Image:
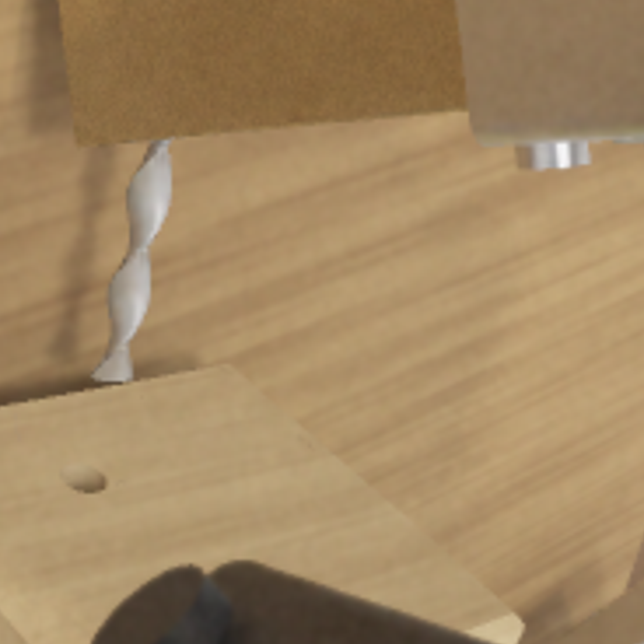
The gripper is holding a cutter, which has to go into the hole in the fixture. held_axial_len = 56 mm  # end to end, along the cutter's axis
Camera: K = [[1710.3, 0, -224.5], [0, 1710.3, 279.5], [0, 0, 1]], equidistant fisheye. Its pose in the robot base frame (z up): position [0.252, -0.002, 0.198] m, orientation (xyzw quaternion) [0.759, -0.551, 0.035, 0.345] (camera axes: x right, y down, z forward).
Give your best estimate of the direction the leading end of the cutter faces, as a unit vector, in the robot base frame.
[-0.94, -0.34, 0.02]

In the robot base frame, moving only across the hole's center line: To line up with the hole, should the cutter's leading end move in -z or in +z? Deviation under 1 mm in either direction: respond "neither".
+z

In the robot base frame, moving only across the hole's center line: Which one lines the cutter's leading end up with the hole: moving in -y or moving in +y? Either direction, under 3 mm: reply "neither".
+y

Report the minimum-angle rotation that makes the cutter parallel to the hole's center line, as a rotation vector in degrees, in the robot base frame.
[0, -1, -2]

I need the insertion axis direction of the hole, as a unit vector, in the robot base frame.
[-0.95, -0.30, 0.00]

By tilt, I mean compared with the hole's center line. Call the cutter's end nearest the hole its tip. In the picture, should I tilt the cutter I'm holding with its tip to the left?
Yes

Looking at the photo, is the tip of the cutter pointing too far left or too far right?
It's pointing too far right.

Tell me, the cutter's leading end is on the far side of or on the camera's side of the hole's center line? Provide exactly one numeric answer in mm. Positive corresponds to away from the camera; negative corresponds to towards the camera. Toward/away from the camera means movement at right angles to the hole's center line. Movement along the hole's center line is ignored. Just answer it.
11.5
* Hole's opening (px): [83, 478]
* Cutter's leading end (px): [111, 376]
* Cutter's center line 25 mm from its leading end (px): [156, 154]
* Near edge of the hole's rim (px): [79, 491]
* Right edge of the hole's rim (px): [107, 484]
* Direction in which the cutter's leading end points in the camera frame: [-0.08, 0.87, 0.48]
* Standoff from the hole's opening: 5.3 mm
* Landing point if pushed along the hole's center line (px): [99, 419]
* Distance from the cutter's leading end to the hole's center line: 11.5 mm
